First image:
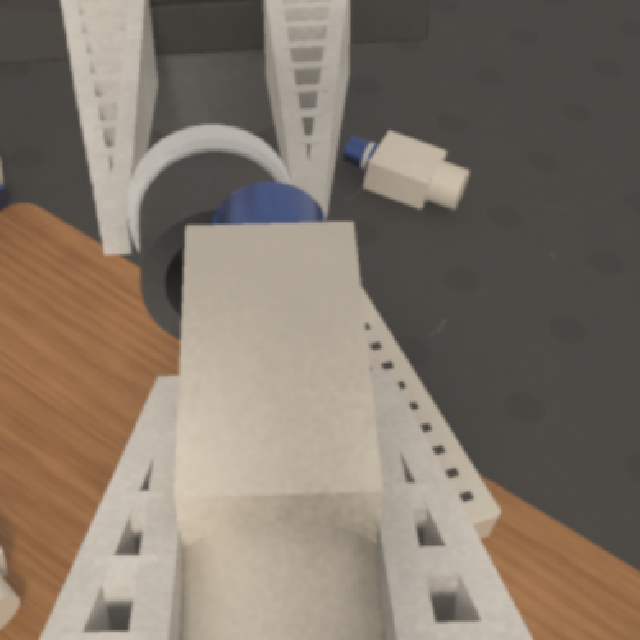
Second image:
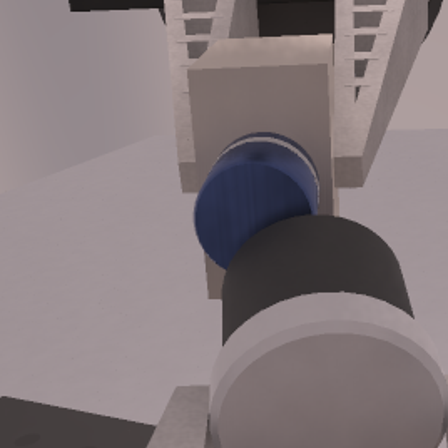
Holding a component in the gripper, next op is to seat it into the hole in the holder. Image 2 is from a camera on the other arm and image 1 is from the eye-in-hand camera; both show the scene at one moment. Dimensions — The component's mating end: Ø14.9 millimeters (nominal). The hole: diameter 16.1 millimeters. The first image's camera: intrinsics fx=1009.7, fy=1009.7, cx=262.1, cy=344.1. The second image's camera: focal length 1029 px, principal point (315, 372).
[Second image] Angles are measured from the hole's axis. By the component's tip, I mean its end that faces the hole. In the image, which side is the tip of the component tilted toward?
Left
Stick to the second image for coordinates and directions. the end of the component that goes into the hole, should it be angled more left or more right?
right
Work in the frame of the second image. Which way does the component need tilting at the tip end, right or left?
Right
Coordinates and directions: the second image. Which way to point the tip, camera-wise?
Away from the camera.
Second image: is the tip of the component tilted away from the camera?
no
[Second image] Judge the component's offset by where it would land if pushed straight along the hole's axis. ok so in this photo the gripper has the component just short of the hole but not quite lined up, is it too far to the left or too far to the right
too far to the left
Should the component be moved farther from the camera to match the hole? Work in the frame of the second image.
Yes
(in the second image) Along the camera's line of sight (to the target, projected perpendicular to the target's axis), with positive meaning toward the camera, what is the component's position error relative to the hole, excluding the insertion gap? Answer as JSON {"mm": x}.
{"mm": 10.0}
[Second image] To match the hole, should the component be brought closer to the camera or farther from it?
Farther
